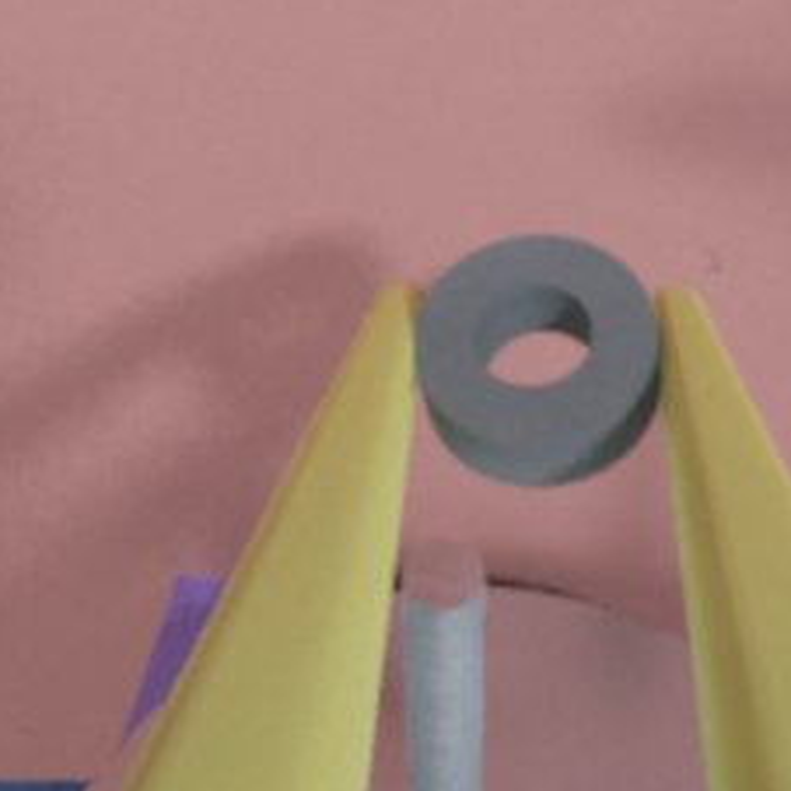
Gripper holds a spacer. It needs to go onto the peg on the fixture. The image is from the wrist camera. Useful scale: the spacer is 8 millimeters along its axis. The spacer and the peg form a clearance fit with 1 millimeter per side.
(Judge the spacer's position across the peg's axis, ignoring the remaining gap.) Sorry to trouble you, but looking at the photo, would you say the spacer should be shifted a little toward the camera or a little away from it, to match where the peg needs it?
away

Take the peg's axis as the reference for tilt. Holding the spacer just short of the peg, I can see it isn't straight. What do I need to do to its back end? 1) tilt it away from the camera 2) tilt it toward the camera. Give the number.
1

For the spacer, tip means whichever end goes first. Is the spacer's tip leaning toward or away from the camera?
It's leaning away from the camera.

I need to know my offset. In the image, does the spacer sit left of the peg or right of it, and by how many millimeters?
Right of it, 9.9 mm

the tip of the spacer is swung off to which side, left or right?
right

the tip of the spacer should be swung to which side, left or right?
left
